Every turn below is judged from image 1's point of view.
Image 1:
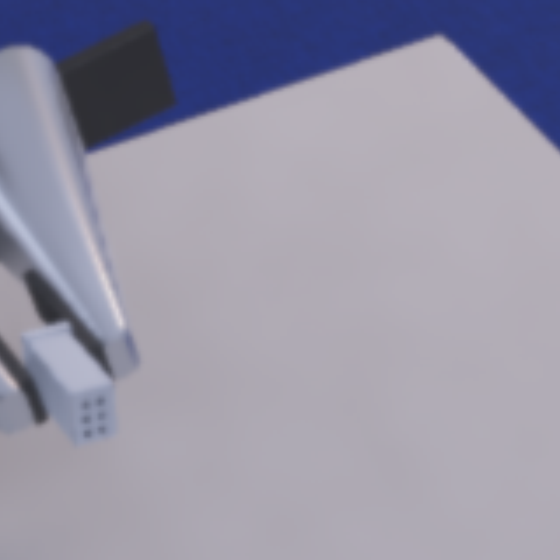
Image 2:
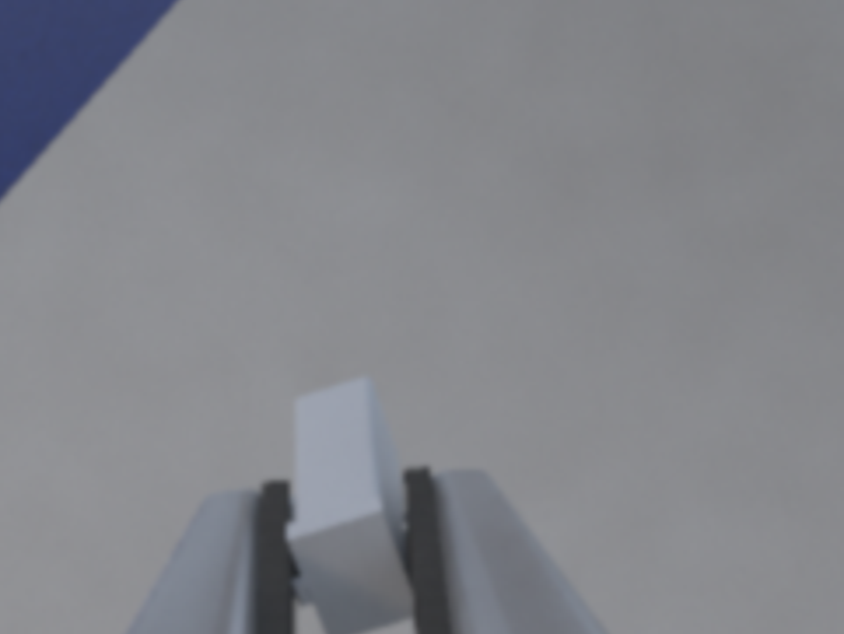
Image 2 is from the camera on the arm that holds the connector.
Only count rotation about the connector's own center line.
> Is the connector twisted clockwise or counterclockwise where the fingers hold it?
Clockwise
